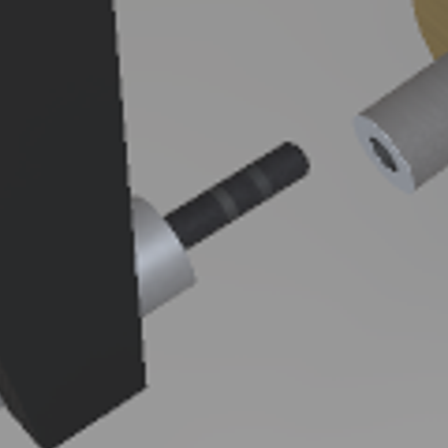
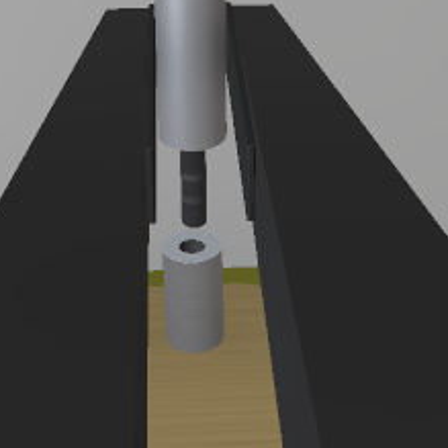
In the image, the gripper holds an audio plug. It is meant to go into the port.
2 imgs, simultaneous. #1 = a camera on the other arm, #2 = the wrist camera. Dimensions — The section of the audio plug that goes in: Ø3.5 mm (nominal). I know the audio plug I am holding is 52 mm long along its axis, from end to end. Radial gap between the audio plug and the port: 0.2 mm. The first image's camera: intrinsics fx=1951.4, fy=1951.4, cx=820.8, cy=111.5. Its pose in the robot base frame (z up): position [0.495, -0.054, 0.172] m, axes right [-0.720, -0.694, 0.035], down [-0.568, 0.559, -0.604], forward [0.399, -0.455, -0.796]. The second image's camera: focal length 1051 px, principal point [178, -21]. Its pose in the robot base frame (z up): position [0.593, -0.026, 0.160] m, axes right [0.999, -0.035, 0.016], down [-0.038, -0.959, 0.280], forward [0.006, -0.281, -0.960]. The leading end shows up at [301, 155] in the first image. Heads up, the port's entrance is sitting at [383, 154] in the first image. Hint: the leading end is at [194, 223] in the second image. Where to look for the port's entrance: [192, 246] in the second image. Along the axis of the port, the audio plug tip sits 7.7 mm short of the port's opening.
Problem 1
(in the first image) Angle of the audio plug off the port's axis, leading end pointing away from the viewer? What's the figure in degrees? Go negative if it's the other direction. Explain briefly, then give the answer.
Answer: If it were straight, the audio plug would be seen about 76° from end-on
It's seen about 72° from end-on
Its back end leans 76 - 72 = 4° toward the viewer, so its leading end points away from the viewer
Answer: 4
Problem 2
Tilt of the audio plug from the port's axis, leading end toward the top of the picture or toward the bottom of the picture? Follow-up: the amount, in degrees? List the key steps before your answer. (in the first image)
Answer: Leading end at [301, 155]
10 mm back along its center line: [203, 215]
If it were straight, that would be at [206, 221]
The difference has a component of 6.3 px toward the top of the picture
At about 11.76 px/mm, that's 6.3 / 11.76 = 0.5 mm
Its back end leans asin(0.5 / 10) = 3° that way, so its leading end points toward the bottom of the picture
Answer: down, 3°
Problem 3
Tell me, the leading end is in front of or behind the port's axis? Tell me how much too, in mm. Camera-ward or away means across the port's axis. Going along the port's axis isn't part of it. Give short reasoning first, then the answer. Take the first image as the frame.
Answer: The first image: leading end at [301, 155], port at [383, 154]
The second image: leading end at [194, 223], port at [192, 246]
Let g be the gap along the axis, d the offset away from the first image's camera, and s the offset downward in the first image
s ≈ -4.2 mm
In the first image it looks 5.8 mm out along the axis: 0.96 g + 0.28 d = 5.8
In the second image it looks 0.4 mm across the axis (right is positive): 0.56 d - 0.83 s = 0.4
Solving: g = 7.6 mm, d = -5.5 mm
Answer: in front, 5.5 mm
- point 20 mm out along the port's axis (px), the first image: [203, 283]
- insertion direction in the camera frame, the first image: [0.69, -0.56, 0.45]
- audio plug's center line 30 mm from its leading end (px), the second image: [190, 23]
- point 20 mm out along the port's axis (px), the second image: [187, 120]
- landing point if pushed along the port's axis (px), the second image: [195, 272]
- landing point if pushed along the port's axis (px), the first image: [370, 107]
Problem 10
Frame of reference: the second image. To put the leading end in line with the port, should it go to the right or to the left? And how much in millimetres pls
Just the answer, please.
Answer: left, 0.4 mm
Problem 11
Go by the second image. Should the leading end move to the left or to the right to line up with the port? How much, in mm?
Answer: left, 0.4 mm
